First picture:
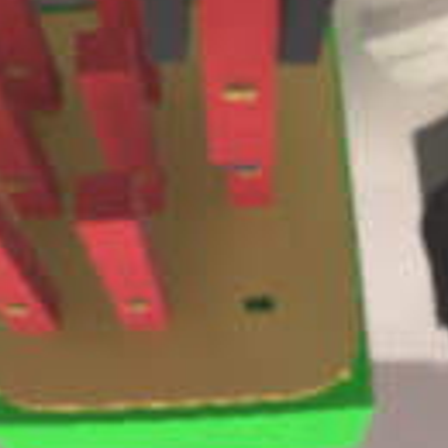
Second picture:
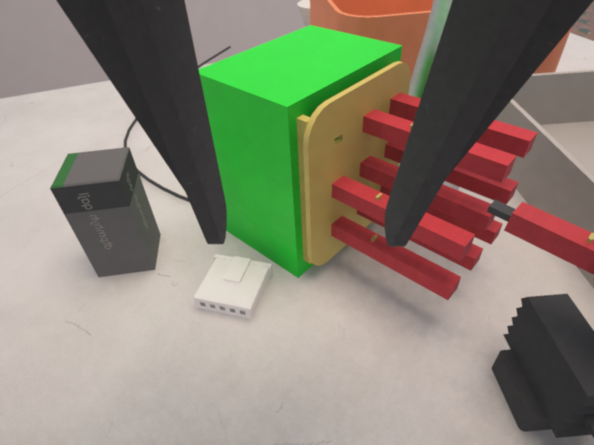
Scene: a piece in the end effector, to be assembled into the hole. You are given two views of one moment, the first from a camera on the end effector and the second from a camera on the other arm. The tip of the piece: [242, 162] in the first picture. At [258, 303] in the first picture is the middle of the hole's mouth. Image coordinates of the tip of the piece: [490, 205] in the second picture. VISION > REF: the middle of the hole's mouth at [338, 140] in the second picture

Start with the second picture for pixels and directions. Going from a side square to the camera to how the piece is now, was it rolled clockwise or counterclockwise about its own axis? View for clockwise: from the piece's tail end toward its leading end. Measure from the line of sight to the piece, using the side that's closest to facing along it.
counterclockwise
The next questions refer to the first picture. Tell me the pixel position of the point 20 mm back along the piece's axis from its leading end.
[240, 76]
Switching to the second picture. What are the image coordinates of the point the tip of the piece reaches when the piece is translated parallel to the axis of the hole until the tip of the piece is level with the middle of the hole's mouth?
[340, 144]
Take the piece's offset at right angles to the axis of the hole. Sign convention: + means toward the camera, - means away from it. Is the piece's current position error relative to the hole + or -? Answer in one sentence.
The error is -.
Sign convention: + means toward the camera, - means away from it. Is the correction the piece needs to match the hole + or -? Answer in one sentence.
The correction is +.
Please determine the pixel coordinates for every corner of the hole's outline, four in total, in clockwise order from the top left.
[334, 139], [342, 133], [342, 140], [334, 146]
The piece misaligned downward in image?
Yes
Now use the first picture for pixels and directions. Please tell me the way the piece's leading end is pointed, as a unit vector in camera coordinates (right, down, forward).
[0.04, 0.56, 0.83]
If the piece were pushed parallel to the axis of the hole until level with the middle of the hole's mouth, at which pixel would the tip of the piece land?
[251, 289]
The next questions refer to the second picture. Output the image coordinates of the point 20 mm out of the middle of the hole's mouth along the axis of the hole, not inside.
[388, 159]
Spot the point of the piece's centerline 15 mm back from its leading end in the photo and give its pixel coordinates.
[546, 231]
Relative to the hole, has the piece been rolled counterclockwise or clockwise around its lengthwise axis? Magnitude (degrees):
Hard to tell from this view: somewhere between 17° clockwise and 14° counterclockwise. I'd look again from closer, or from another side.
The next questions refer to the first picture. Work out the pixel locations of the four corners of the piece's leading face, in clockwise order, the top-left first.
[224, 154], [259, 154], [260, 171], [224, 171]
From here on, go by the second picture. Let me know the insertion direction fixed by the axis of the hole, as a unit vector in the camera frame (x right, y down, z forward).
[-0.74, -0.42, 0.52]
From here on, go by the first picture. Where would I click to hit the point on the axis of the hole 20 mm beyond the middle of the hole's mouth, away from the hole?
[256, 266]
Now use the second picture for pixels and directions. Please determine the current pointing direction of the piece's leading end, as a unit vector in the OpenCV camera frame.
[-0.73, -0.47, 0.50]
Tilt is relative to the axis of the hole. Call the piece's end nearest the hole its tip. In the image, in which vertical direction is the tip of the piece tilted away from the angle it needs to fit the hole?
Up
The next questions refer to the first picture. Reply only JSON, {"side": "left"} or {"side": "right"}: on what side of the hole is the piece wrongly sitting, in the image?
{"side": "left"}
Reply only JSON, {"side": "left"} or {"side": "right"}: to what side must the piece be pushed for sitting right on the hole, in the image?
{"side": "right"}
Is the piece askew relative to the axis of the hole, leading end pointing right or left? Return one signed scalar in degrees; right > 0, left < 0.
-1
